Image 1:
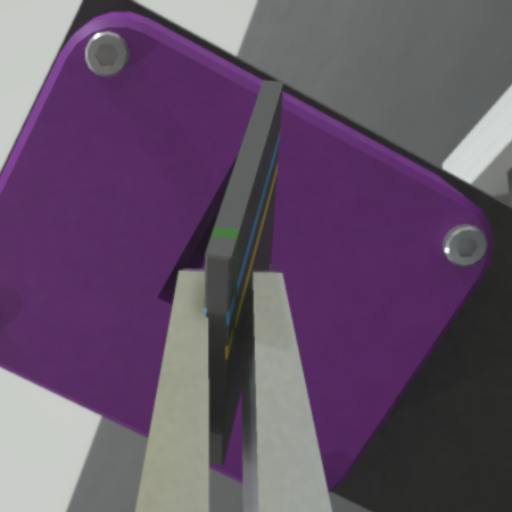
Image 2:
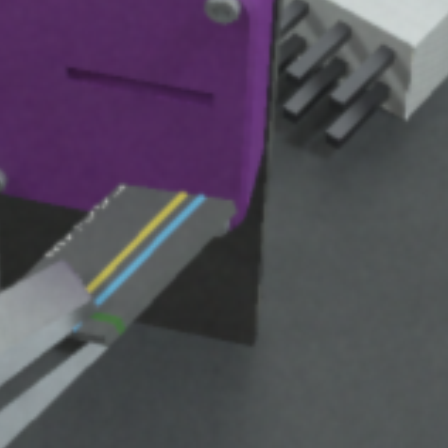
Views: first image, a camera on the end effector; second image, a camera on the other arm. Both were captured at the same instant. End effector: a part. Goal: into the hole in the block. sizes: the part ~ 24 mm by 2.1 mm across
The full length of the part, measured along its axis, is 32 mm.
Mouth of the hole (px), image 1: [212, 225]
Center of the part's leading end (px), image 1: [267, 180]
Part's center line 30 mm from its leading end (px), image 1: [219, 355]
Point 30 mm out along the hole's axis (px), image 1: [228, 297]
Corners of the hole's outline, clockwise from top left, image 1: [248, 135], [271, 148], [179, 308], [157, 297]
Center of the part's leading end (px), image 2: [177, 196]
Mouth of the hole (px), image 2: [140, 87]
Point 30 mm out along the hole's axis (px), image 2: [91, 226]
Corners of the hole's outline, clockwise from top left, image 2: [66, 66], [214, 94], [214, 108], [67, 80]
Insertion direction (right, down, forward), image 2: [0.22, -0.63, 0.75]
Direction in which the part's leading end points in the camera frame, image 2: [0.58, -0.47, 0.66]
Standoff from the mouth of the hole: 21.9 mm
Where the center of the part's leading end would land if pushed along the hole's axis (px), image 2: [209, 96]
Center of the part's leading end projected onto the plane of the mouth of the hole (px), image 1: [249, 145]
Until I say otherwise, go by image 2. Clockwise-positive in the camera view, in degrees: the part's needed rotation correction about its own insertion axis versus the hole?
27°
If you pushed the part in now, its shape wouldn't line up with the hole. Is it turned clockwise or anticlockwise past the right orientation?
It's turned anticlockwise past it.
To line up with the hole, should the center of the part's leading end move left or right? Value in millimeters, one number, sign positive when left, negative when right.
11.3
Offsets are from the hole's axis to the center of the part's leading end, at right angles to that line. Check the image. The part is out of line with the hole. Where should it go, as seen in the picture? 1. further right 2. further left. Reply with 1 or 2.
2
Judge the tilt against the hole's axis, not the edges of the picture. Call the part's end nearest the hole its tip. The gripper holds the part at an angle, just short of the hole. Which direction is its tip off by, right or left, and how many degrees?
Right, 23 degrees
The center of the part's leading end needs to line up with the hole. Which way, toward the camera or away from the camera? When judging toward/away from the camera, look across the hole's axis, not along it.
Away
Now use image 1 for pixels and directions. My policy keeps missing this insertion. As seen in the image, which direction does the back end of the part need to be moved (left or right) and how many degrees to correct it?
Right, 13 degrees
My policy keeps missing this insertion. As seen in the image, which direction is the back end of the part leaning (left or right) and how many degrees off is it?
Left, 13 degrees
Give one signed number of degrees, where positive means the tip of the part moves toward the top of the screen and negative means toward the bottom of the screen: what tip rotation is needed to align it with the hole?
-19
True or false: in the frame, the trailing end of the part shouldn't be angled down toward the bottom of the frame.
True
